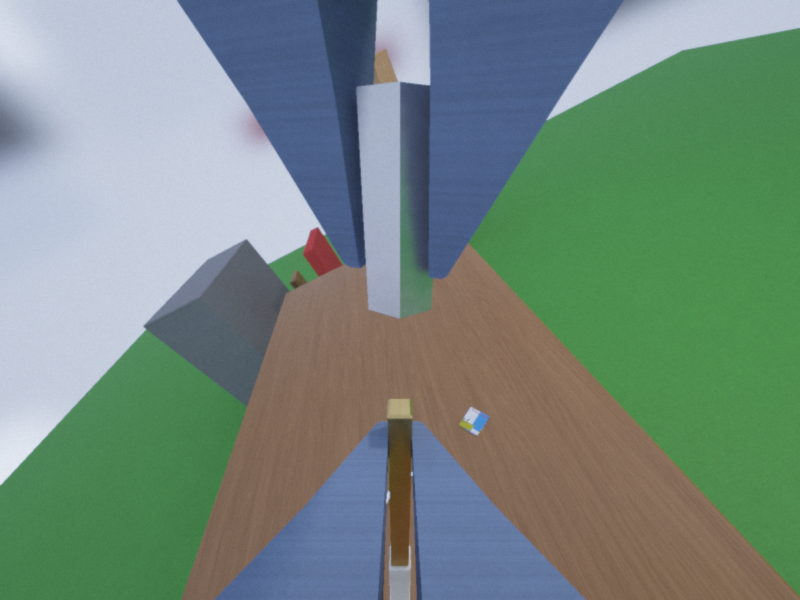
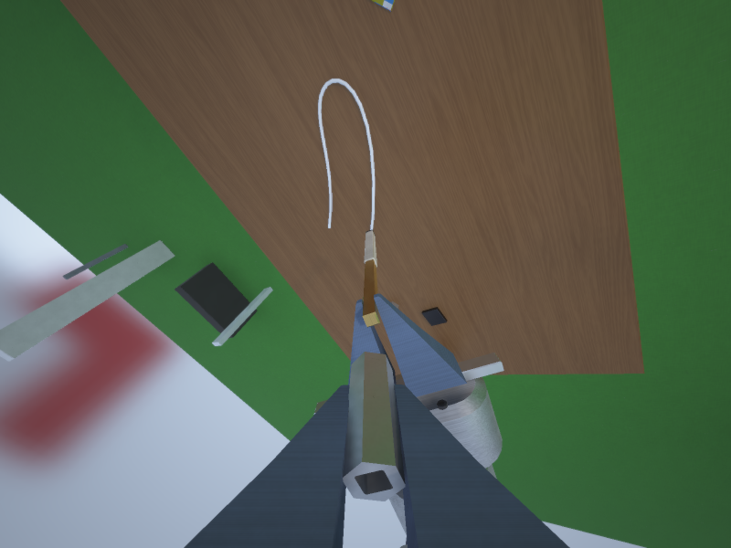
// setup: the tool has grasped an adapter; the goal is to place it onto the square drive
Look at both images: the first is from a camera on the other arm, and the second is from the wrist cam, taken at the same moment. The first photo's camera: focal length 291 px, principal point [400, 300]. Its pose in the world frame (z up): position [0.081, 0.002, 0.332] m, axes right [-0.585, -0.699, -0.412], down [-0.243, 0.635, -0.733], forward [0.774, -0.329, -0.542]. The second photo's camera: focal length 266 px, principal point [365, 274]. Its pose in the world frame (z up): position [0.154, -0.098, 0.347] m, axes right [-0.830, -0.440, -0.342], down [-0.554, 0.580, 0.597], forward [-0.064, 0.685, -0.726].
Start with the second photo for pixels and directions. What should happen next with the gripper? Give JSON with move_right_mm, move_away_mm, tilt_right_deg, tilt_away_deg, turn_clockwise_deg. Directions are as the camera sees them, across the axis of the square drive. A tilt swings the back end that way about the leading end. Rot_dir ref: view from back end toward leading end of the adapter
{"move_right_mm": -0.1, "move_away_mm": -0.2, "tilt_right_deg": 0, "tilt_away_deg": 0, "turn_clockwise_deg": 0}
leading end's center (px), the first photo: [399, 302]
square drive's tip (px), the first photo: [400, 406]
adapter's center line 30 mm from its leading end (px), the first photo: [399, 137]
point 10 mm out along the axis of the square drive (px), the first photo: [400, 376]
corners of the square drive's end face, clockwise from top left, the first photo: [389, 398], [410, 398], [410, 414], [389, 414]
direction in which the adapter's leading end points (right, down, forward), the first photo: [0.00, 0.89, 0.45]
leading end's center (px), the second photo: [372, 366]
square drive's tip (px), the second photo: [371, 320]
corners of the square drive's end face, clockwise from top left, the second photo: [363, 317], [374, 313], [378, 323], [367, 327]
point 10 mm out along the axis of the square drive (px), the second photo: [371, 333]
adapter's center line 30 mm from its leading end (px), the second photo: [373, 454]
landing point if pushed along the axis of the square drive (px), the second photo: [371, 320]
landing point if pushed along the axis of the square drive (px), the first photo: [399, 407]
